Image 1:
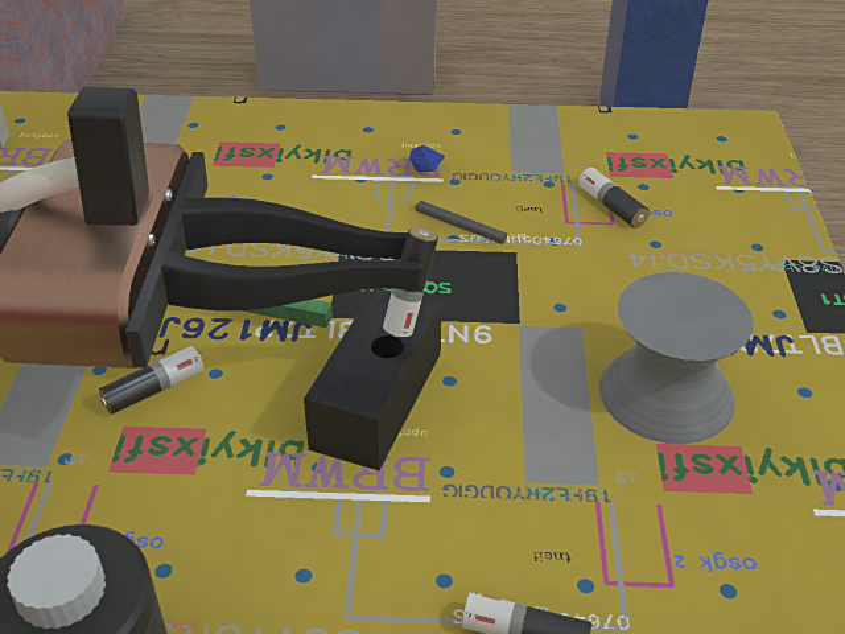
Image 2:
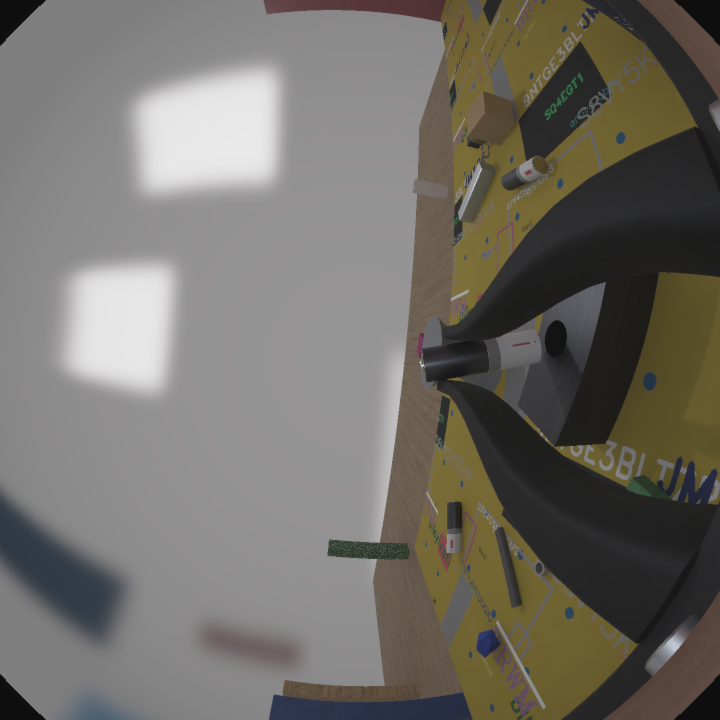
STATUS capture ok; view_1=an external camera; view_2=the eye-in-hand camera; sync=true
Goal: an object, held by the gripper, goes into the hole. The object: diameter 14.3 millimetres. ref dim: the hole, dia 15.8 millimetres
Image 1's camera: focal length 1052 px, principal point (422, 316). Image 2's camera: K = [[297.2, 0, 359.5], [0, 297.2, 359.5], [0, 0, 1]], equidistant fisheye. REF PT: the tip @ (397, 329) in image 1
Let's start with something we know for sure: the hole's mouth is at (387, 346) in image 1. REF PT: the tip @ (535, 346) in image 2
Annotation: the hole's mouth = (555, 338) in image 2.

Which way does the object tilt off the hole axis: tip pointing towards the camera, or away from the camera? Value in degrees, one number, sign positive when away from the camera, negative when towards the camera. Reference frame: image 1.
-15

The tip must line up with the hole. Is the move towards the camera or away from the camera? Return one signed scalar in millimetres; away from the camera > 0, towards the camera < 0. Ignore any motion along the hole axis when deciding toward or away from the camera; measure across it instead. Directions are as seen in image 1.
-3.8

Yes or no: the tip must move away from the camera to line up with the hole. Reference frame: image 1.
No
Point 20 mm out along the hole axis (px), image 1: (386, 315)
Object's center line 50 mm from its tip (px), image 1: (423, 234)
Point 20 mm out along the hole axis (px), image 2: (518, 332)
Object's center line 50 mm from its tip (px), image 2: (423, 365)
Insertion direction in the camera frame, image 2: [0.99, 0.10, 0.04]
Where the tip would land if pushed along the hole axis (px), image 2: (548, 348)
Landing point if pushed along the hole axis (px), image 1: (397, 341)

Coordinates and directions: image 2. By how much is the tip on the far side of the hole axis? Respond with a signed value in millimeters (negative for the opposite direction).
4.2

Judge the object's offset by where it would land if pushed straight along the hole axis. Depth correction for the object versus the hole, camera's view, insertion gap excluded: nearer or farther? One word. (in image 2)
nearer
